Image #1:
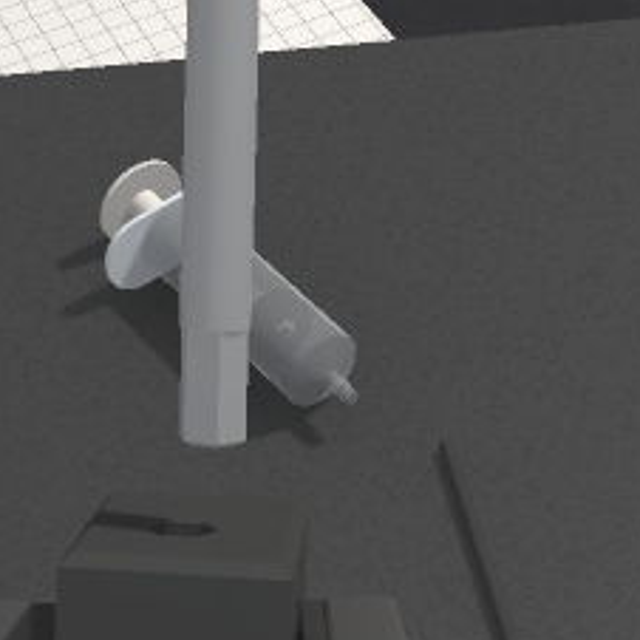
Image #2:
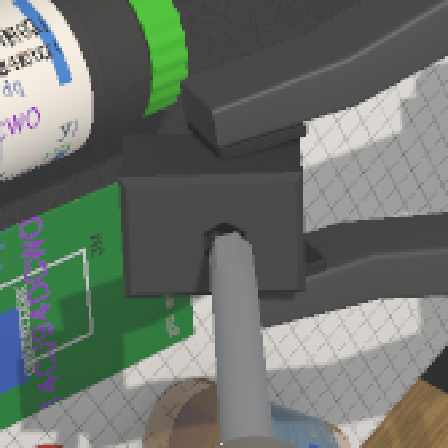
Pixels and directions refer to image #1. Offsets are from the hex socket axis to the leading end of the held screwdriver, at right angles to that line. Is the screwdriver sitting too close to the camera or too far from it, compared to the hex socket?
Too close

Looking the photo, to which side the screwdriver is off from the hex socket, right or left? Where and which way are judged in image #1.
Right

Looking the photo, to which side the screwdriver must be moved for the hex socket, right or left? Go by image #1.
Left

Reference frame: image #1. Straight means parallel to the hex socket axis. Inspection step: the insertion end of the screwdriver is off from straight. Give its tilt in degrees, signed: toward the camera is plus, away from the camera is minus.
-2°
